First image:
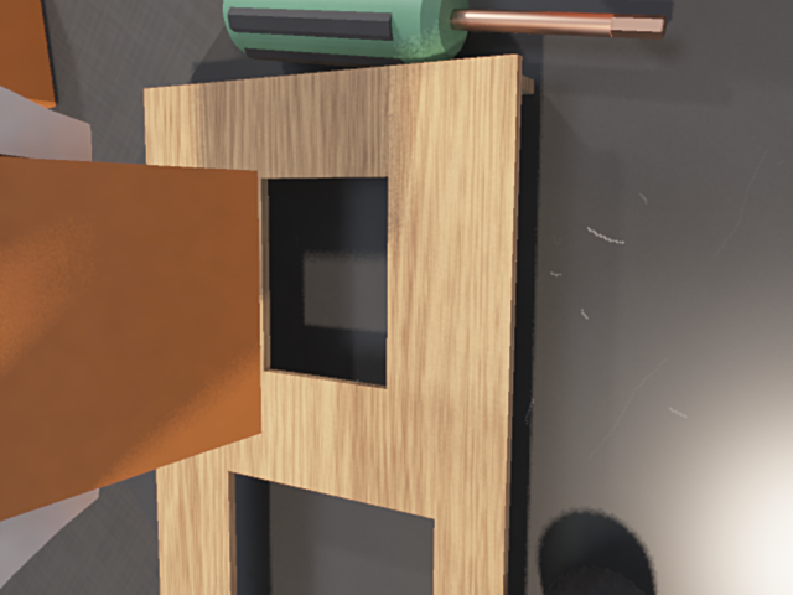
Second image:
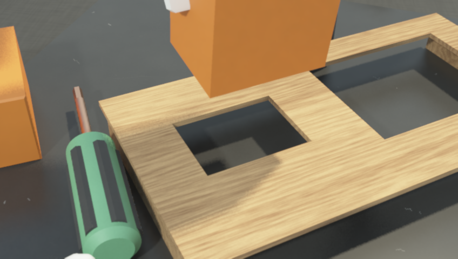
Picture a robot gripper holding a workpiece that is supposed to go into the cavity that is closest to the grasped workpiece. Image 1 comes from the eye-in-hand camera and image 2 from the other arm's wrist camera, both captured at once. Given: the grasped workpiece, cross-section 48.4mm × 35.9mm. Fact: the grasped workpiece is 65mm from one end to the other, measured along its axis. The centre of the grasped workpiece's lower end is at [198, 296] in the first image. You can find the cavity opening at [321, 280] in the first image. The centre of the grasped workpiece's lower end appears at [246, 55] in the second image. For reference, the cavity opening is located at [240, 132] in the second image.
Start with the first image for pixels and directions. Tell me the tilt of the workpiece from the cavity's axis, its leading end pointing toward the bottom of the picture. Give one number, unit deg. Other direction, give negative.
1
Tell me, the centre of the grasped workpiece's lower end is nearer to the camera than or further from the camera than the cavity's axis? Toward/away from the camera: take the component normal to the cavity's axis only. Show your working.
The first image: leading end at [198, 296], cavity at [321, 280]
The second image: leading end at [246, 55], cavity at [240, 132]
Let g be the gap along the axis, d the offset away from the first image's camera, and s the offset downward in the first image
s ≈ -0.4 mm
In the first image it looks 24.6 mm out along the axis: 0.58 g + 0.82 d = 24.6
In the second image it looks 29.6 mm out along the axis: 0.77 g - 0.49 d + 0.41 s = 29.6
Solving: g = 39.8 mm, d = 1.8 mm
Answer: Further
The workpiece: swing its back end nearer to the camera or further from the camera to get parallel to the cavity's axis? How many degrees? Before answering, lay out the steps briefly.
If it were straight, the workpiece would be seen about 44° from end-on
It's seen about 50° from end-on
Its back end leans 50 - 44 = 6° further from the camera, so its leading end points nearer to the camera
Answer: 6° nearer
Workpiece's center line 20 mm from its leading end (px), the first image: [108, 307]
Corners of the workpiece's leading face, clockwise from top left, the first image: [139, 178], [258, 175], [261, 426], [147, 398]
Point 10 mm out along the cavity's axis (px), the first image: [297, 283]
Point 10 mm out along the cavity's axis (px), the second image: [241, 113]
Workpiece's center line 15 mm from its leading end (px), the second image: [250, 23]
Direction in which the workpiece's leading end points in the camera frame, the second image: [-0.07, 0.71, 0.70]
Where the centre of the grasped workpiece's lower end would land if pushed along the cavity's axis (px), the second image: [242, 134]
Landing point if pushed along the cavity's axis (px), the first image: [315, 279]
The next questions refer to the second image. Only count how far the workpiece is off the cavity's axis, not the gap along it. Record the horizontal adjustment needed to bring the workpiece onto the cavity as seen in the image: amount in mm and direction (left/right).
1.0 mm left
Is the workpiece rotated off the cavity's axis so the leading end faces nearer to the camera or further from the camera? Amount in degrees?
5° further
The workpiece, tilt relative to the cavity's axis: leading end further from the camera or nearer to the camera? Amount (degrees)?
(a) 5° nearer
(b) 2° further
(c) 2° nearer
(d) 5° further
d
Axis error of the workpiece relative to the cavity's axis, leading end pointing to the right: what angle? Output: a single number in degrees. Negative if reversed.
-3
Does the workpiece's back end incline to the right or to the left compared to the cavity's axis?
Right
